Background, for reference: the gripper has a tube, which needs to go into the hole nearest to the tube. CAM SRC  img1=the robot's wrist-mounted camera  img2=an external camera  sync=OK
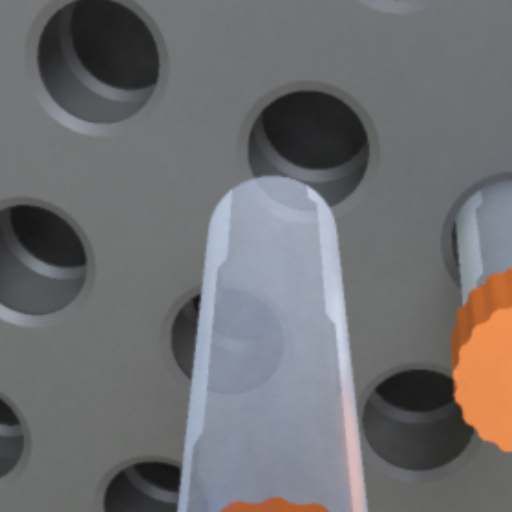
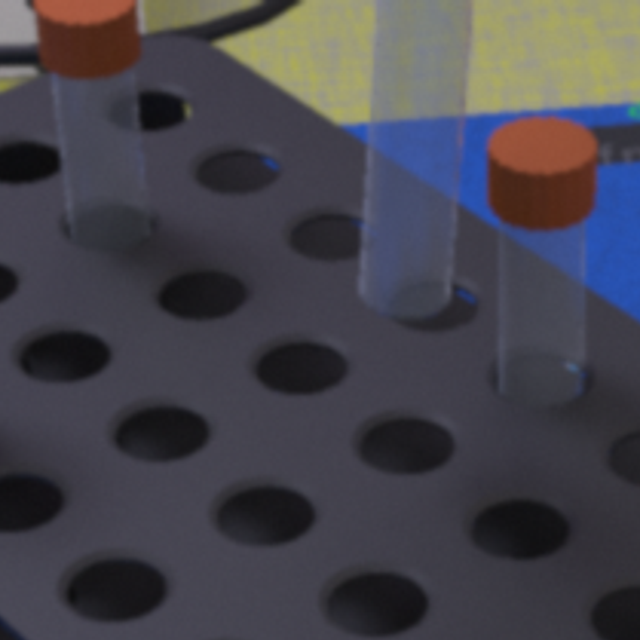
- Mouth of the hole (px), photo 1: (307, 153)
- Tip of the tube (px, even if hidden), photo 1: (272, 234)
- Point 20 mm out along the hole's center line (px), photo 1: (296, 199)
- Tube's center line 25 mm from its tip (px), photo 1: (272, 330)
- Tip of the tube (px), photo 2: (404, 299)
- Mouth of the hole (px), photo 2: (407, 441)
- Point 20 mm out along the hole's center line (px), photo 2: (404, 339)
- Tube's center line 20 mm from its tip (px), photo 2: (412, 185)
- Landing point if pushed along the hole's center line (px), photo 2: (408, 449)
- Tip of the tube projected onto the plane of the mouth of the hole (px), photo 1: (292, 163)

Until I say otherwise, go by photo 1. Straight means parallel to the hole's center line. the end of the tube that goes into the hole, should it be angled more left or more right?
right

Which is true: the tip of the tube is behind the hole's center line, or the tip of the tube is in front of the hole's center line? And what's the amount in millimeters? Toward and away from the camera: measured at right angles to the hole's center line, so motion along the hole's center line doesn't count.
1.7 mm behind

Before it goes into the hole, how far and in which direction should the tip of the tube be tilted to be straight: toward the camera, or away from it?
2° away from the camera
